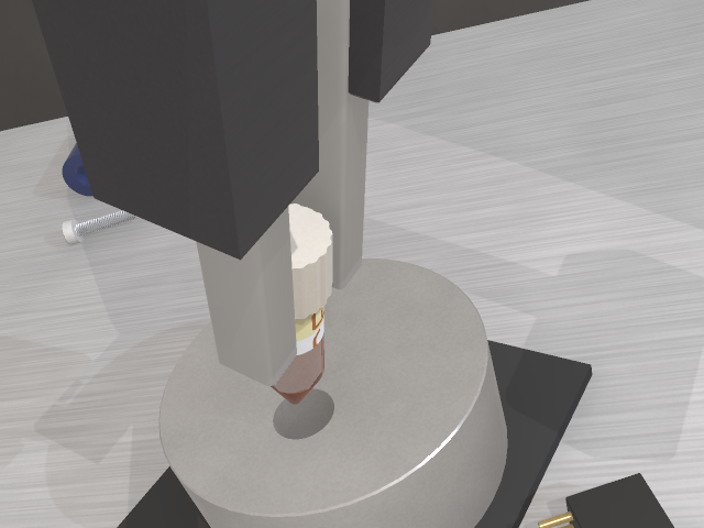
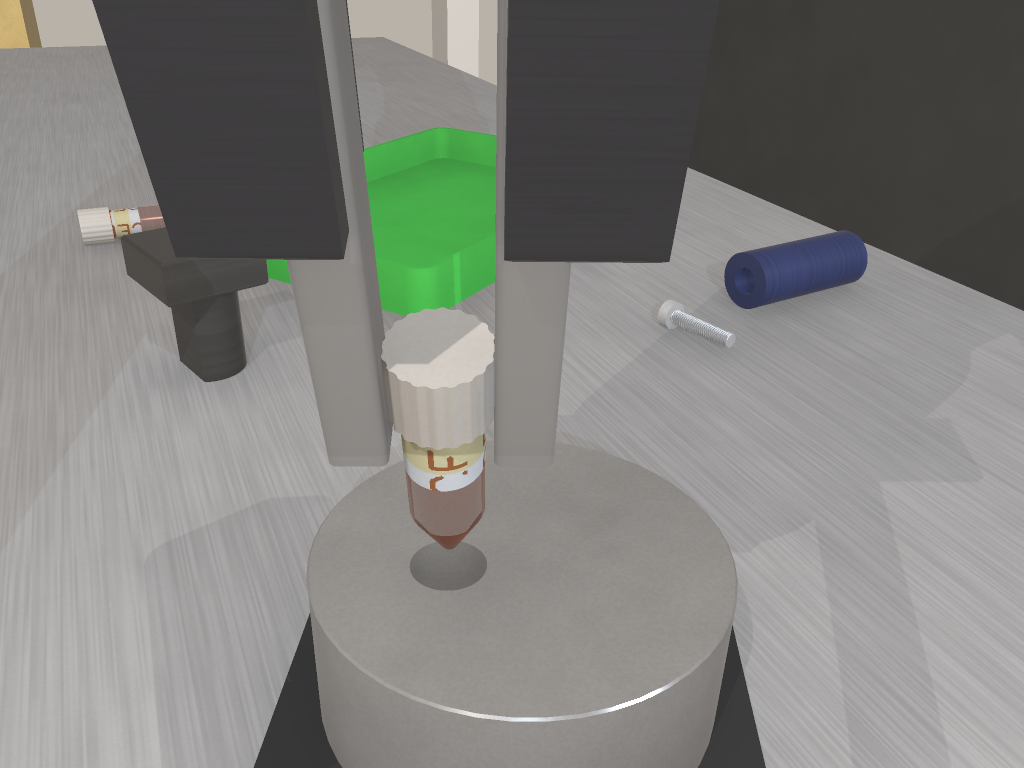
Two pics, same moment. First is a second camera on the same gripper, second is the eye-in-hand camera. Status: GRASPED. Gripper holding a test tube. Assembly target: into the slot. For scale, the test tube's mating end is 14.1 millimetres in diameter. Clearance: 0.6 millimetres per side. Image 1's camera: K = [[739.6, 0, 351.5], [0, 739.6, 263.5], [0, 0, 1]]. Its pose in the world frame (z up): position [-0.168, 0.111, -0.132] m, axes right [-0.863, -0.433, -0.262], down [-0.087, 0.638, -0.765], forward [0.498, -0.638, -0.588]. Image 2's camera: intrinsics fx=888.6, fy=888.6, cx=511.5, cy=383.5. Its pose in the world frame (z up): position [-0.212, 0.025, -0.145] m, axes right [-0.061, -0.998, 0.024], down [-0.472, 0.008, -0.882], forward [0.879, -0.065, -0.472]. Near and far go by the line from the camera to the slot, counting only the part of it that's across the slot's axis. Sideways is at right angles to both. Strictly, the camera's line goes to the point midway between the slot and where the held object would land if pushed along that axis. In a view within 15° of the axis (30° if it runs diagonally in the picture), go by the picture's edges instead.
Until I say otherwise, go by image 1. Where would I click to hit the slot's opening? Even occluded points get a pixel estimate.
[303, 413]
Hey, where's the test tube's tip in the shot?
[294, 397]
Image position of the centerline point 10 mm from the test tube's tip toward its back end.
[293, 373]
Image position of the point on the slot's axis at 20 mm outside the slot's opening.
[276, 355]
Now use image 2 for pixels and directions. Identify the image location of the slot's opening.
[448, 564]
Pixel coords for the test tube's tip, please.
[449, 541]
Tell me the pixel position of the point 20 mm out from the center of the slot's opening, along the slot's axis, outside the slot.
[447, 480]
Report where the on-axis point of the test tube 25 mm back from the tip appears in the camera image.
[445, 463]
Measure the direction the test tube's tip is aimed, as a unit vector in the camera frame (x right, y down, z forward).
[-0.02, 0.68, 0.73]
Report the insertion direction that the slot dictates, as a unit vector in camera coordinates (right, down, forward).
[-0.02, 0.88, 0.47]
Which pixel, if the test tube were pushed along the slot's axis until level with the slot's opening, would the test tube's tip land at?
[449, 562]
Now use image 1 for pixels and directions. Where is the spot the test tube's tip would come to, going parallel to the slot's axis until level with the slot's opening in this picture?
[301, 411]
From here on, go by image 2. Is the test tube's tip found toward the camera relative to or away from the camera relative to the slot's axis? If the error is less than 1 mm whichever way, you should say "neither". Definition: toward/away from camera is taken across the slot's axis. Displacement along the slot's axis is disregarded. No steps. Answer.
neither
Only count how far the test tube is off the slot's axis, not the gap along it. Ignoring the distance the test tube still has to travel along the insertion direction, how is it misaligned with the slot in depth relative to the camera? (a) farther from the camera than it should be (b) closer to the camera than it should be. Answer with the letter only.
a
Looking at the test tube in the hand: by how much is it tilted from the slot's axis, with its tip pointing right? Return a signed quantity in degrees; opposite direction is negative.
1
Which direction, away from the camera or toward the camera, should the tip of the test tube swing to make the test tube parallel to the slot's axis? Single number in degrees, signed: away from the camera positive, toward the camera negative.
-19
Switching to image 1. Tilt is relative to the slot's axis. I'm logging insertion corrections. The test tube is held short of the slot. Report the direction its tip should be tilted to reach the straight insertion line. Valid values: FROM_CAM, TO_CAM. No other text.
TO_CAM
